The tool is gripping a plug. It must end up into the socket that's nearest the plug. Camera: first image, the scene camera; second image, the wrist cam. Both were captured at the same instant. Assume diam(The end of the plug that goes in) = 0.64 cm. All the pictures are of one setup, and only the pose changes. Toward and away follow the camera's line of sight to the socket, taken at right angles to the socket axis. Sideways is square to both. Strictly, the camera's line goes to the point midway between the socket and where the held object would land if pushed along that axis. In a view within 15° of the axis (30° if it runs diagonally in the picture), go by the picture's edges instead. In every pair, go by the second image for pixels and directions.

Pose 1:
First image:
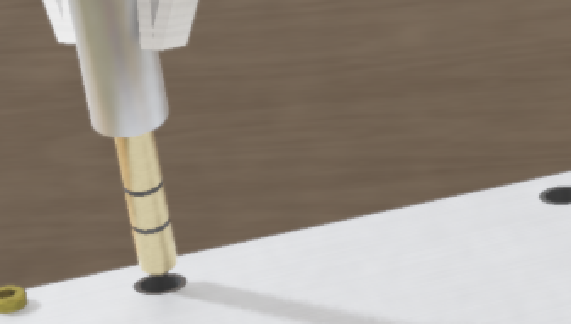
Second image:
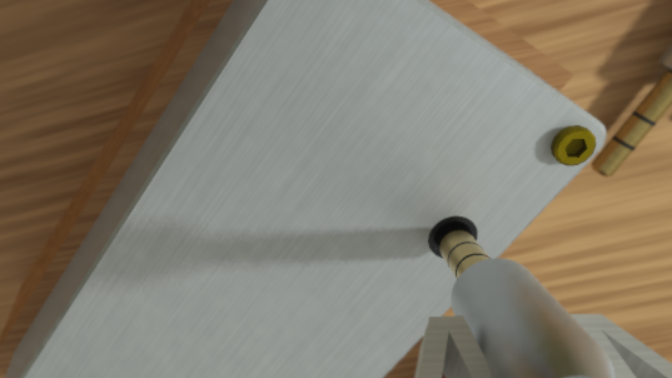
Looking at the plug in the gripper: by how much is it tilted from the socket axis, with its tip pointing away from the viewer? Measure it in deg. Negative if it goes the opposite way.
13
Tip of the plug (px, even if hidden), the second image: [456, 245]
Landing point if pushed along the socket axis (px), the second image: [452, 239]

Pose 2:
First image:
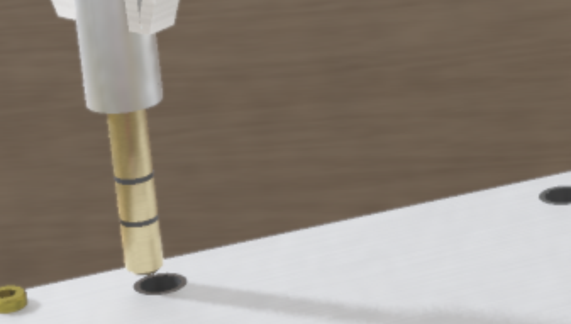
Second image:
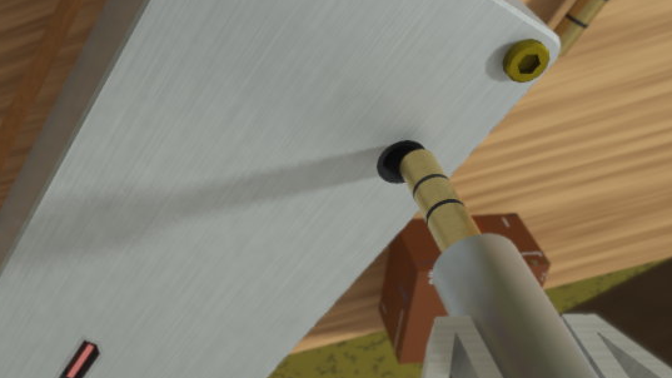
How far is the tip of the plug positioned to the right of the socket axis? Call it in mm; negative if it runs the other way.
2.2
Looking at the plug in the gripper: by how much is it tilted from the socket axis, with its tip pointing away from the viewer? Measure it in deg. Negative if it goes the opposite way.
0
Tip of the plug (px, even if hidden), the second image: [416, 162]
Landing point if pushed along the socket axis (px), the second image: [412, 154]
